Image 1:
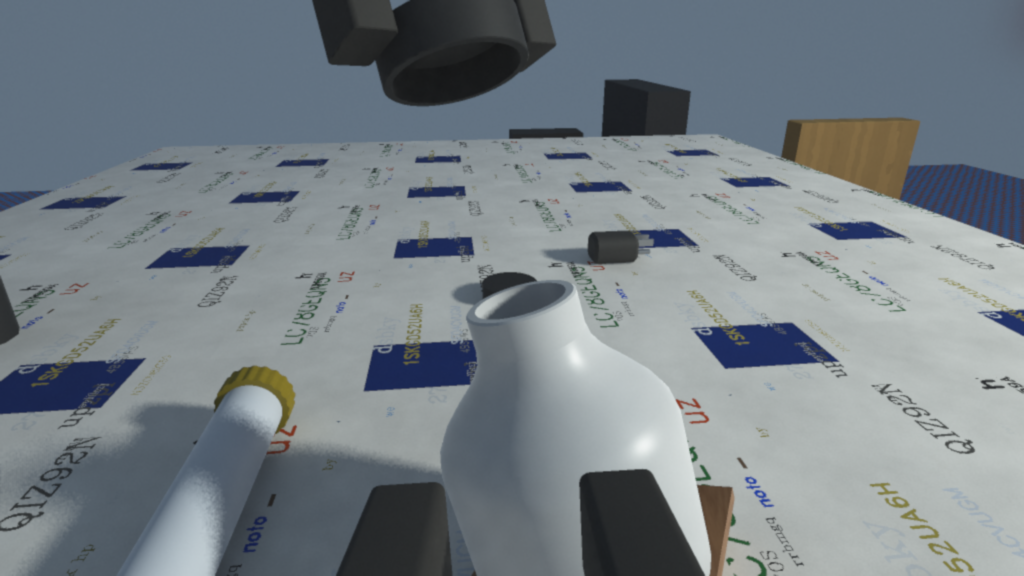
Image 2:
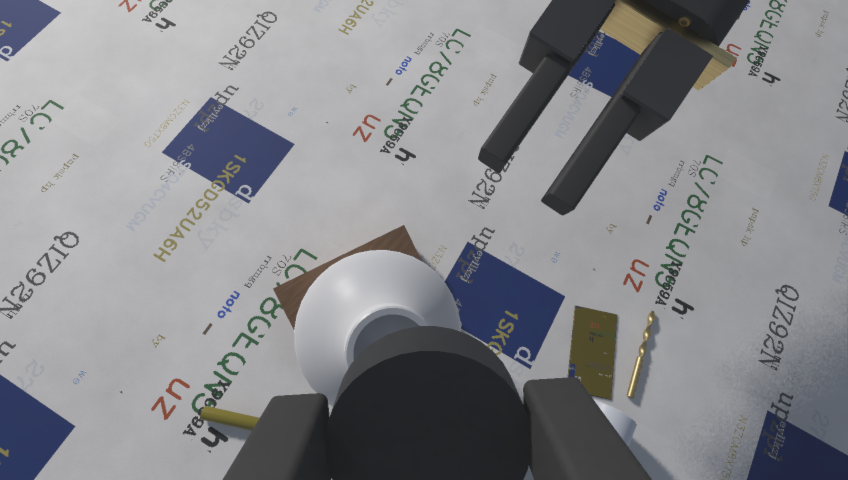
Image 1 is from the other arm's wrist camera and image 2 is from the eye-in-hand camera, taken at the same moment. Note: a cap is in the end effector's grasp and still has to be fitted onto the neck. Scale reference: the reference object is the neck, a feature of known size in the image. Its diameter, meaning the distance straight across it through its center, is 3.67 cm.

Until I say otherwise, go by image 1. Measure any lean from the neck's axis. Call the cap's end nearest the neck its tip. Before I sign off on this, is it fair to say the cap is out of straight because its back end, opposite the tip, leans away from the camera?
Yes

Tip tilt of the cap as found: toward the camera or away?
As found, the tip is tilted 16.5° toward the camera.

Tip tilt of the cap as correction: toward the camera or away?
As correction, the tip should be tilted 16.5° away from the camera.
